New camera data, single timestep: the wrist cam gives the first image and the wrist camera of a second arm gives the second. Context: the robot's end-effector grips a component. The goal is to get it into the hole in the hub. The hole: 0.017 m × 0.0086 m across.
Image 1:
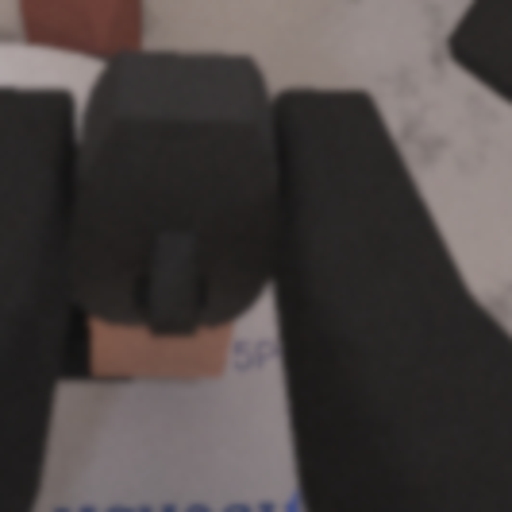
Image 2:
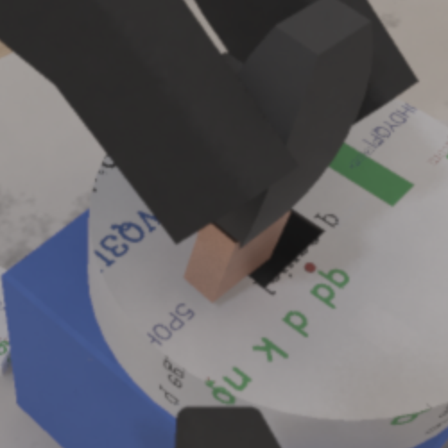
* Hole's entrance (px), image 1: (56, 338)
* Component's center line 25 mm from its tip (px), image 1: (169, 243)
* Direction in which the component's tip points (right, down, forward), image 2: [-0.10, 0.61, 0.79]
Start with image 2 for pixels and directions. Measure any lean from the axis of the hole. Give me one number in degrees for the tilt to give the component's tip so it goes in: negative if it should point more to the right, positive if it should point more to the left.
-5°
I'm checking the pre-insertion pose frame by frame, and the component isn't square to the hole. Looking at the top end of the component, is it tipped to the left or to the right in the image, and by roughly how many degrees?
To the right, about 5°
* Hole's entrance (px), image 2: (274, 243)
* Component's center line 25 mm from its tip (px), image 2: (266, 169)
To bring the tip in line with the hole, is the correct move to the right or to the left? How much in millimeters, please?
Right, 6.7 mm
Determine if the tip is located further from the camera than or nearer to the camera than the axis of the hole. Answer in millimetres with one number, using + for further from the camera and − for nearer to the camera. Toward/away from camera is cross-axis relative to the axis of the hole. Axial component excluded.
-9.8
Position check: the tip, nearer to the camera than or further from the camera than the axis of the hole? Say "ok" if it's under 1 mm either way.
Nearer
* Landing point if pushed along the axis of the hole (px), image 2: (224, 276)
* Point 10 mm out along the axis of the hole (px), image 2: (285, 207)
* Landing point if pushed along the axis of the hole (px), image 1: (156, 354)
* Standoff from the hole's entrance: 1.9 mm
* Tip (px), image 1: (158, 348)
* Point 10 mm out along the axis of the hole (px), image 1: (59, 305)
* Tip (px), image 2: (226, 269)
